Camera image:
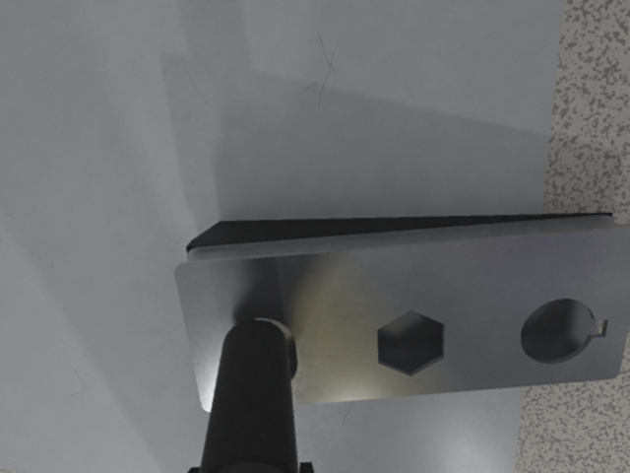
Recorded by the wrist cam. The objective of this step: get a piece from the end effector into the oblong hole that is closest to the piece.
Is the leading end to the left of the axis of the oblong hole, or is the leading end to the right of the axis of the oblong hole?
left

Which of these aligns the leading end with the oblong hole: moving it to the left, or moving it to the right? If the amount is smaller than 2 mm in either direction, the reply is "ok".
right

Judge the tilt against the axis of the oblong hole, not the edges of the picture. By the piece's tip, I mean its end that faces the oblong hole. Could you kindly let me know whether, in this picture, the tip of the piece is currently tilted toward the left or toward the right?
The tip is tilted toward the left.

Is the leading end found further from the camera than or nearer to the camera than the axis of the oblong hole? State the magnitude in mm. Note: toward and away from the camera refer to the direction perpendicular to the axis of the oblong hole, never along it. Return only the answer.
nearer, 6.0 mm

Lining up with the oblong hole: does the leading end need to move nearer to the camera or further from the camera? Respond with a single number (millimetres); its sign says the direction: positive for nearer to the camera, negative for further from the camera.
-6.0

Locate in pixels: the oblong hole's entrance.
[263, 356]

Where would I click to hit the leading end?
[256, 354]

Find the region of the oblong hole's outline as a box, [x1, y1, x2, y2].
[229, 318, 297, 391]

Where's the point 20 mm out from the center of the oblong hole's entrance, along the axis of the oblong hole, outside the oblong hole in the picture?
[259, 386]

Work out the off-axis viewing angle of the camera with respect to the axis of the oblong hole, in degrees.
36 degrees

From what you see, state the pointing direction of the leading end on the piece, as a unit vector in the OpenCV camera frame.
[-0.12, -0.33, 0.94]

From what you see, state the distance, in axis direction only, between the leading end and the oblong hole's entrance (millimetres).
8.1 mm

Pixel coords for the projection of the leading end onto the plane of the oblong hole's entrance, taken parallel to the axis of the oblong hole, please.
[258, 343]
